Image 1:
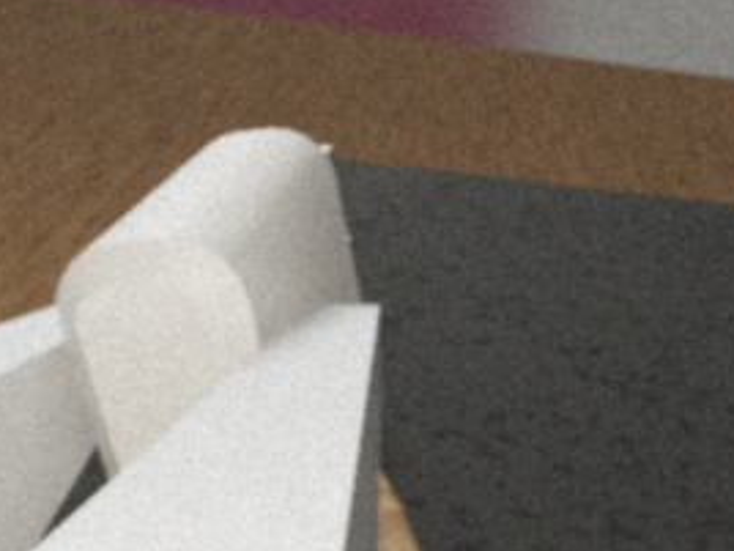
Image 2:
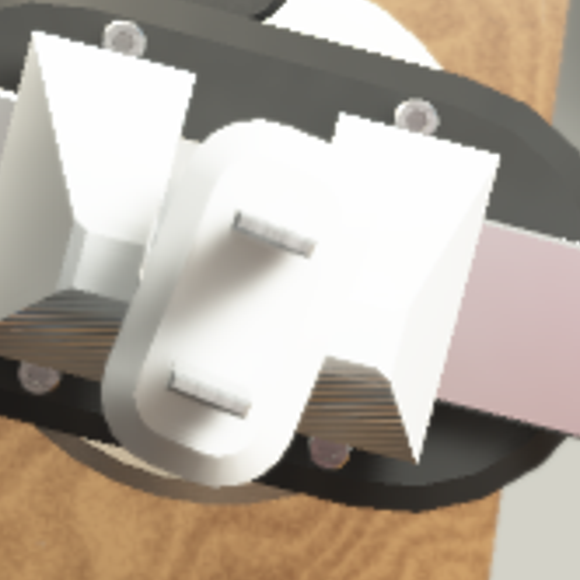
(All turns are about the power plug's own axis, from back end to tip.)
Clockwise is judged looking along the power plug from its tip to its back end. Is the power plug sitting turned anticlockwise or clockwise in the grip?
clockwise
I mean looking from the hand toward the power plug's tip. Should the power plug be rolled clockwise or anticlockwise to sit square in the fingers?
clockwise
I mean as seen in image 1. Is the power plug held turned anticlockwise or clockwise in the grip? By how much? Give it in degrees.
7.4° anticlockwise
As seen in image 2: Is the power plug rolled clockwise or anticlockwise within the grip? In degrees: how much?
7.4° clockwise
